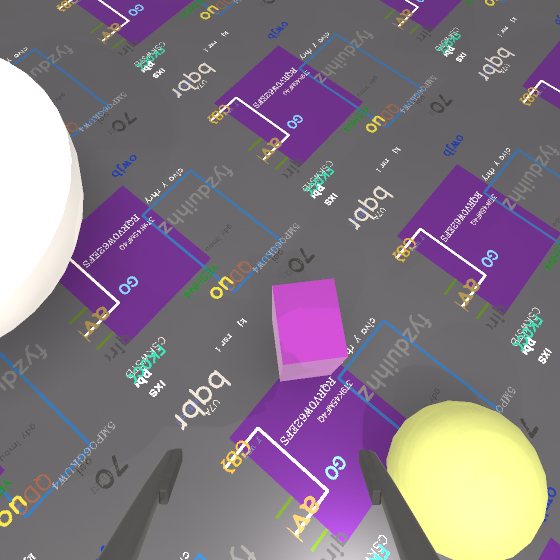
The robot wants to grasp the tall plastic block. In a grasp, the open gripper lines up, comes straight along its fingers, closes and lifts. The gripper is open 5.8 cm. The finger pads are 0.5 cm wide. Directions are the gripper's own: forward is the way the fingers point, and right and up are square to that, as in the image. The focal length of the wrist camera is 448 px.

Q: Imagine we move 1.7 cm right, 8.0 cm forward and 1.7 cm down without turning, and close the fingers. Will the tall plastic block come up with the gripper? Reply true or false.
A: false

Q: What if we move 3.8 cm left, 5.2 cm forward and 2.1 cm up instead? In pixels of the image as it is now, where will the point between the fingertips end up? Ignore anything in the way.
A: (185, 341)

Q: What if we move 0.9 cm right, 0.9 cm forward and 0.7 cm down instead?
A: (296, 457)
